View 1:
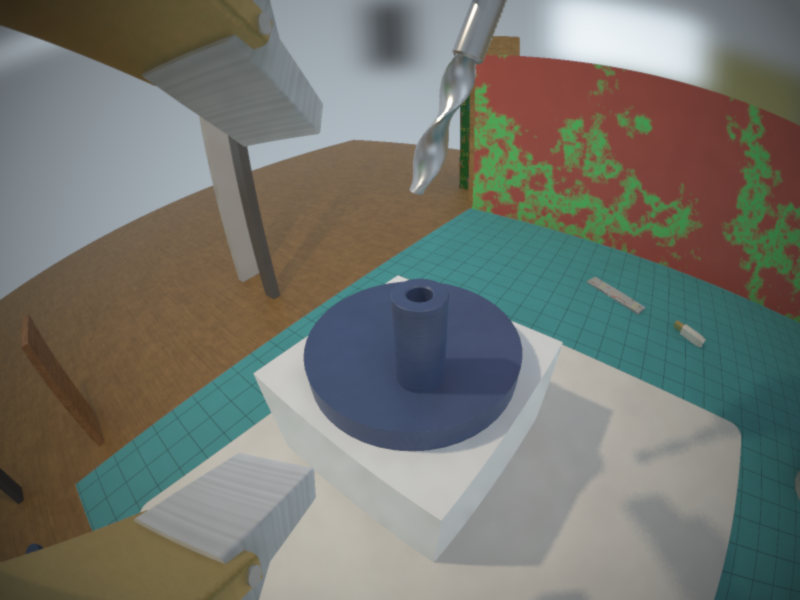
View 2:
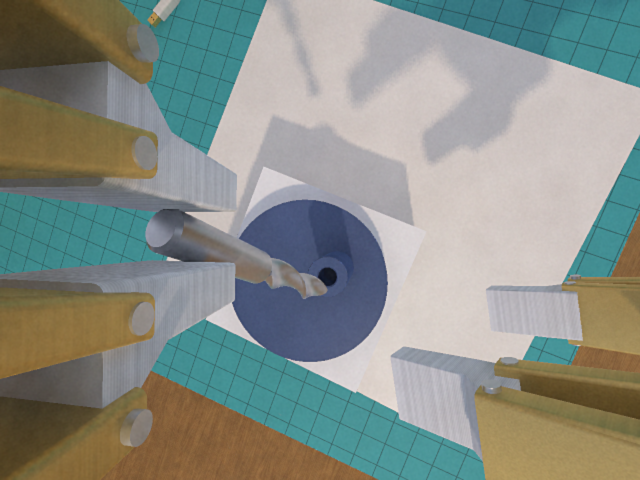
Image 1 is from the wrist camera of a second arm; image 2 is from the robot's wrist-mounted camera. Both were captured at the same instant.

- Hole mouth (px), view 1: x=419, y=293
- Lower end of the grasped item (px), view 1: x=416, y=191
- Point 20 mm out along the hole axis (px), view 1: x=418, y=252
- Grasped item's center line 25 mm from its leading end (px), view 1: x=440, y=127
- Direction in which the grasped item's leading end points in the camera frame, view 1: [-0.32, 0.83, 0.46]
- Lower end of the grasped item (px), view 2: x=316, y=290
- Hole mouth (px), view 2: x=327, y=277
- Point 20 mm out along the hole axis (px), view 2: x=321, y=282
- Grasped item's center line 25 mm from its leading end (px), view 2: x=293, y=281
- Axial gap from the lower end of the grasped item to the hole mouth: 46 mm
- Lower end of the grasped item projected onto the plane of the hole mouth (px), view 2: x=330, y=276
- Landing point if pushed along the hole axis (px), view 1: x=418, y=296
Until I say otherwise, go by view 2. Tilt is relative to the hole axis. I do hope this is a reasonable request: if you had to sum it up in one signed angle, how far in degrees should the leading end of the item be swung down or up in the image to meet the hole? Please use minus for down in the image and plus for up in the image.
+18.3°
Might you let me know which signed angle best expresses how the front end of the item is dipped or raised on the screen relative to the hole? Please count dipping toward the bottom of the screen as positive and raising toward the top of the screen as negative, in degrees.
+18.3°
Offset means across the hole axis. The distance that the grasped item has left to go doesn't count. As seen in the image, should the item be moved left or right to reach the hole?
Left
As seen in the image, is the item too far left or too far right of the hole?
Too far right
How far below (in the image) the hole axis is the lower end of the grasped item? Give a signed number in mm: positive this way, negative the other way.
0
